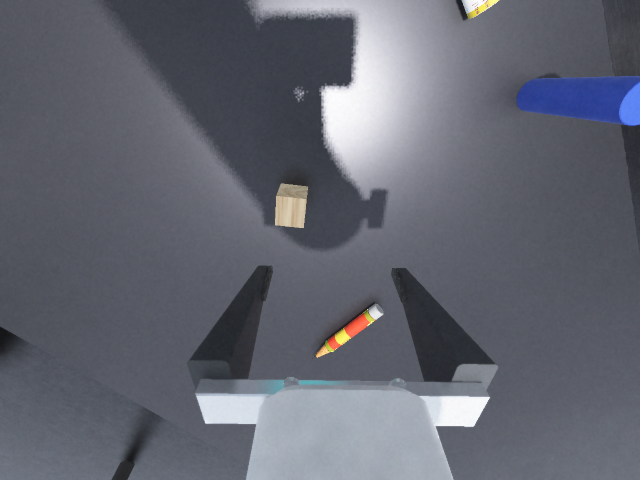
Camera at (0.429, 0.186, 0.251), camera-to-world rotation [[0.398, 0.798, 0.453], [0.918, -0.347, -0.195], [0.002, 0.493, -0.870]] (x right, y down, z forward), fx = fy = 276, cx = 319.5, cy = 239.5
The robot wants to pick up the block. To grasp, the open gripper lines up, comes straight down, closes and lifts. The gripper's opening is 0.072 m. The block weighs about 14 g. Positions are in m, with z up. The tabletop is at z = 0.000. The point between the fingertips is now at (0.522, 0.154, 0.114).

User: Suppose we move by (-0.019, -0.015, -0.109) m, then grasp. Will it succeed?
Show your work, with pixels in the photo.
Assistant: Open fingertips: (266, 190) and (343, 192)
Their height above the table: 0.005 m
Way in: clear.
The fingers overlap it by 0.028 m from their tips.
Width at the pads: 0.026 m
Once gripped, the pads press on it about 5° from head-on.
Weight: about 14 g
Center of mass: (292, 205), 0.010 m horizontally from the middle of where it's gripped
The pads can hold that.
Answer: Yes
